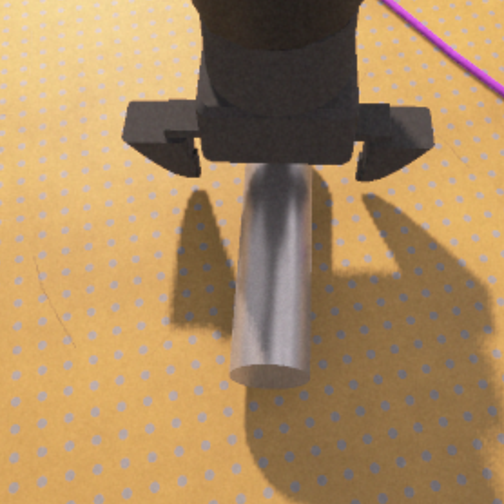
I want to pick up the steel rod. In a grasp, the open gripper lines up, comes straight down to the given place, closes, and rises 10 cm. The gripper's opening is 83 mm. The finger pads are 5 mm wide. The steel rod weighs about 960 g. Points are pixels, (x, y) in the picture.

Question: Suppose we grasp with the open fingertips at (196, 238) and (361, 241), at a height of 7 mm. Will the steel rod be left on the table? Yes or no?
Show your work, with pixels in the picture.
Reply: Way in: clear.
The fingers overlap it by 28 mm from their tips.
Width at the pads: 35 mm
Once gripped, the pads press on it head-on.
Weight: about 960 g
Center of mass: (275, 242), 6 mm horizontally from the middle of where it's gripped
The pads can hold that.
Answer: No
